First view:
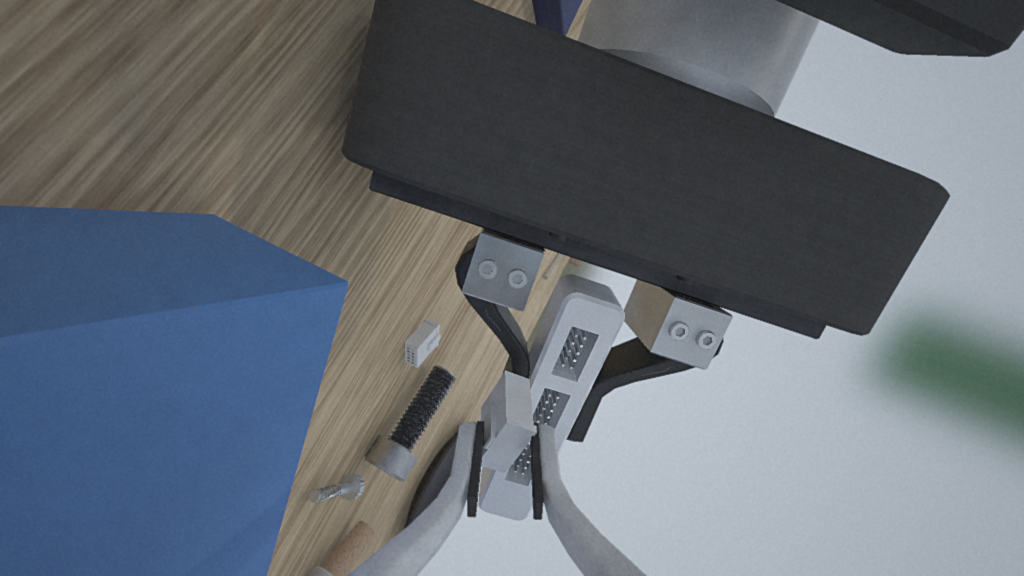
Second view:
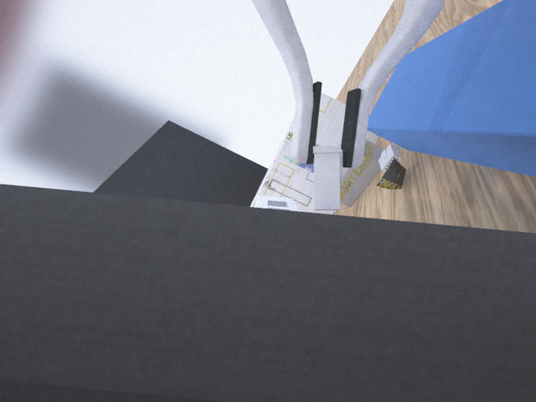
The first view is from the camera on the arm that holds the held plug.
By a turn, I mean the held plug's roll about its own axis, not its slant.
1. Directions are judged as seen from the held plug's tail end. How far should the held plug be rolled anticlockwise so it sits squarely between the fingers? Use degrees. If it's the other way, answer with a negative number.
25
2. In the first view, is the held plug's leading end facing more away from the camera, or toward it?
Away
